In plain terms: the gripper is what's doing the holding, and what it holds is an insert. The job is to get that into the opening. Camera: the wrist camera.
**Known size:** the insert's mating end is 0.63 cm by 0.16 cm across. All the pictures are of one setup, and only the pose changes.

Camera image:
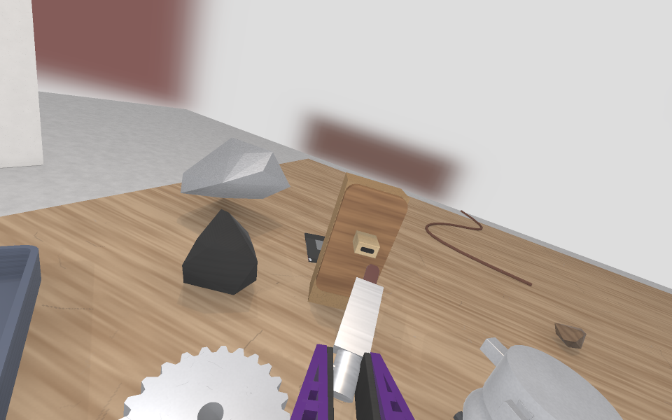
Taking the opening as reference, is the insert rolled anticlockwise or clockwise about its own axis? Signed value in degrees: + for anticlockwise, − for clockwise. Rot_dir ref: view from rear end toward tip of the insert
+4
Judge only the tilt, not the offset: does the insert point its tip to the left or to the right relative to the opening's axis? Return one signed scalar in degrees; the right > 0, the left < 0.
+21
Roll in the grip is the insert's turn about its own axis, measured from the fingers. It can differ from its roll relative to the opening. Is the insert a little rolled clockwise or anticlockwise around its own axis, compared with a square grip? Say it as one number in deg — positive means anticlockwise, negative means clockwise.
+2
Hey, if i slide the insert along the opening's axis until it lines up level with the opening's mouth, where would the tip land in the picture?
(369, 251)

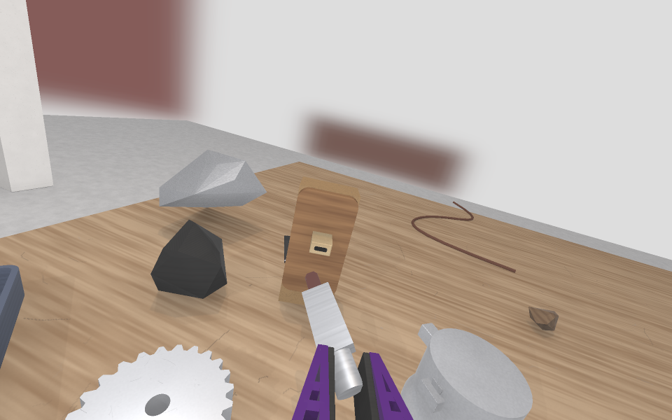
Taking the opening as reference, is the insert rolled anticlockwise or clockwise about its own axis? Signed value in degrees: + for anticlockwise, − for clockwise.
+26
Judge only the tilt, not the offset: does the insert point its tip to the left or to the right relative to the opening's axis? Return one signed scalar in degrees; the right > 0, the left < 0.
-16
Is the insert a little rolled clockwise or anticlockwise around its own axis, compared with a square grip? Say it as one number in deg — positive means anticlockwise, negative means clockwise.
+26
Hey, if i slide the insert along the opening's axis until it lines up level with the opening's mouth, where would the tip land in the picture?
(313, 251)

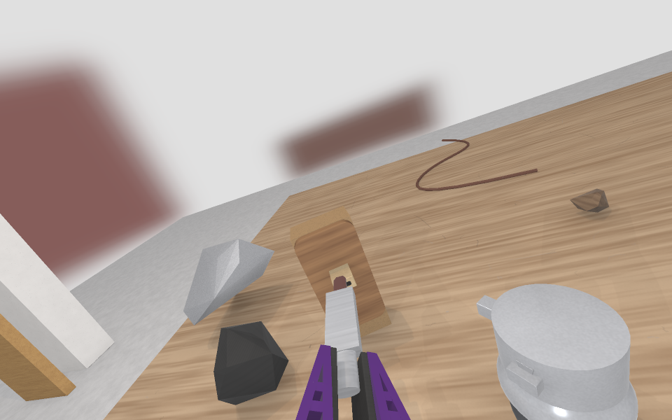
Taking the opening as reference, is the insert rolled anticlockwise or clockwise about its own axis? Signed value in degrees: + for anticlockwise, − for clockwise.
-3
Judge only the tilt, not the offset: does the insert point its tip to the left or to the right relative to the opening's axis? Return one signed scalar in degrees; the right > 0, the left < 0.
+9
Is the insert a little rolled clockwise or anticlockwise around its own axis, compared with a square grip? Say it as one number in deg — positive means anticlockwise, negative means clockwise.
+30
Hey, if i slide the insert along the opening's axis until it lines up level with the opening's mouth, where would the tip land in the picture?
(337, 269)

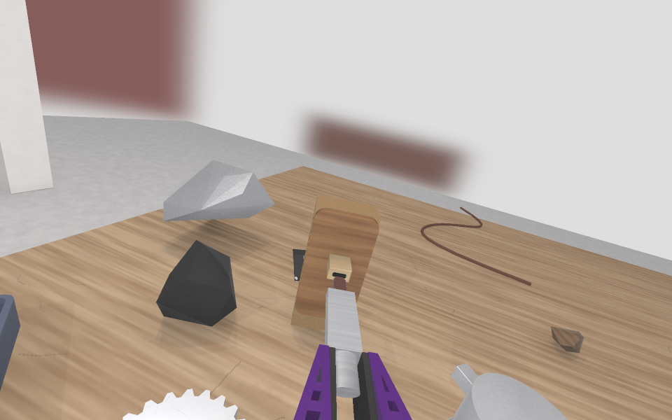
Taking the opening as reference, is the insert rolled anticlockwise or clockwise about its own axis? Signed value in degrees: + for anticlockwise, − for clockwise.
-1
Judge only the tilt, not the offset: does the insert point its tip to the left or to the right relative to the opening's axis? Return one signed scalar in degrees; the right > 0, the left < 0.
0
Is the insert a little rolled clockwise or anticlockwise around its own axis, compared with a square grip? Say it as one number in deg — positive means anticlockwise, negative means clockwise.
-1
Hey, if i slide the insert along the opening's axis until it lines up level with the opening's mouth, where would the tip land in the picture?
(339, 272)

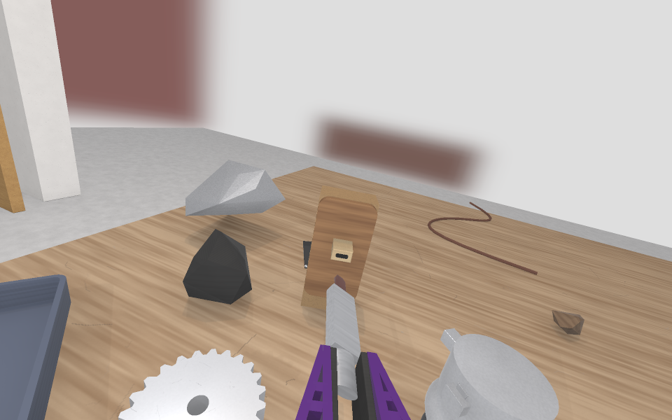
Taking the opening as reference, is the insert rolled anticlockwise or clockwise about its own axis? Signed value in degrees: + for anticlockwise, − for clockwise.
-31
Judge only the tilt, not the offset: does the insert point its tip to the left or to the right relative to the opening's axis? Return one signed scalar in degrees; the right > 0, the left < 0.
-2
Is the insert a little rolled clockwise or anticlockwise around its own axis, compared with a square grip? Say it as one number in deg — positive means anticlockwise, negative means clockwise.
-29
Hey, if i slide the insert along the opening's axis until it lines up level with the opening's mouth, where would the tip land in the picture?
(340, 254)

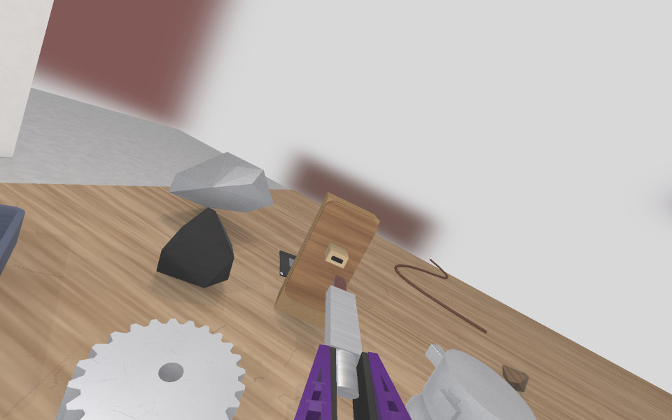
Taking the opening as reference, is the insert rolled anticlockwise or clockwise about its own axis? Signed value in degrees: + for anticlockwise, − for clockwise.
0
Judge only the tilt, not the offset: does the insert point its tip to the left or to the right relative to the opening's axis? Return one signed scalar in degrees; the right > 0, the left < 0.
+3
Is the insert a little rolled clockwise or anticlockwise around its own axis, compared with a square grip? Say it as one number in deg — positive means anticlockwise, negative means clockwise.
-14
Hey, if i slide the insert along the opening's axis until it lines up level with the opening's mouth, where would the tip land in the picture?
(336, 259)

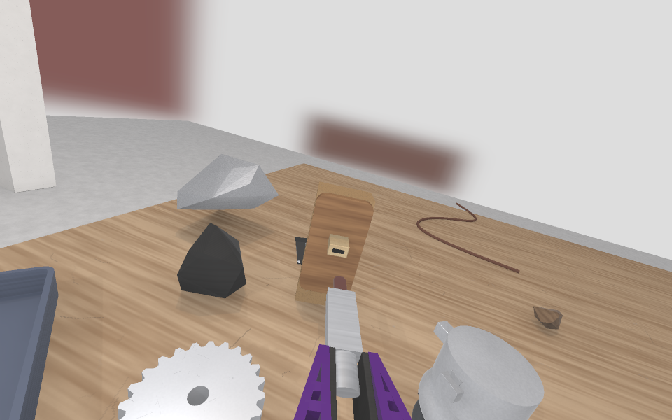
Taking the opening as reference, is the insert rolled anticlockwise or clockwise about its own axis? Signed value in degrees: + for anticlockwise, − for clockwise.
0
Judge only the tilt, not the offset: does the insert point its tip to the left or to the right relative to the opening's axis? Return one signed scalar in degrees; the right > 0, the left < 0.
0
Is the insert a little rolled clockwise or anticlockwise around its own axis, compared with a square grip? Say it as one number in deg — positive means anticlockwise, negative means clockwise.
0
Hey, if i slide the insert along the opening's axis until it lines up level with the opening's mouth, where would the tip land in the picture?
(338, 251)

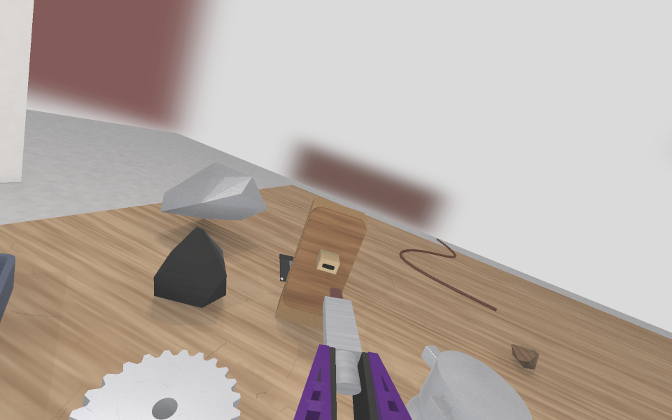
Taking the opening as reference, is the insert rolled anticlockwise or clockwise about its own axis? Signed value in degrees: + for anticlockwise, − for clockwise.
+7
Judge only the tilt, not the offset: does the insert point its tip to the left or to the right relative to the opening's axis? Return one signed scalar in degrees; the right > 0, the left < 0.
-1
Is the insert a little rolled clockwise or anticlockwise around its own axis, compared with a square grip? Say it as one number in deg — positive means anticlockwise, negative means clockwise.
0
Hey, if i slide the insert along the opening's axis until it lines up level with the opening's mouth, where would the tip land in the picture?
(333, 269)
